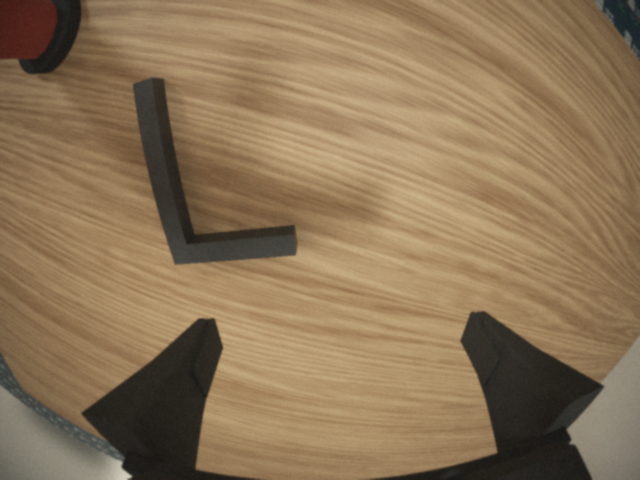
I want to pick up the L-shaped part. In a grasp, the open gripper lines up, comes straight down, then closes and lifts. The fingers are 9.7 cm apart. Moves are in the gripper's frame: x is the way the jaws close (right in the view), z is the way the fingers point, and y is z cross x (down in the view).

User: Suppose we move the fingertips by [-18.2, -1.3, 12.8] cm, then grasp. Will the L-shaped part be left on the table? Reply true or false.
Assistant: true

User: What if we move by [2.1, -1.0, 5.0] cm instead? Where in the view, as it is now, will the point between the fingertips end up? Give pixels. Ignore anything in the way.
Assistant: [380, 249]

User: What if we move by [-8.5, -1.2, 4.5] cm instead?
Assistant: [175, 251]

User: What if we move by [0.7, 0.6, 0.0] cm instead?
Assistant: [364, 346]

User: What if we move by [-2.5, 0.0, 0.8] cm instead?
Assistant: [280, 321]

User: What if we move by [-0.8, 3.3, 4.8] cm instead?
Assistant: [323, 319]

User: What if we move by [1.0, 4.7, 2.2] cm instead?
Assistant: [357, 368]

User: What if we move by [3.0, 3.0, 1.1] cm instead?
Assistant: [404, 359]

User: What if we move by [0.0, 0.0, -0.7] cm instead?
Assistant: [347, 348]
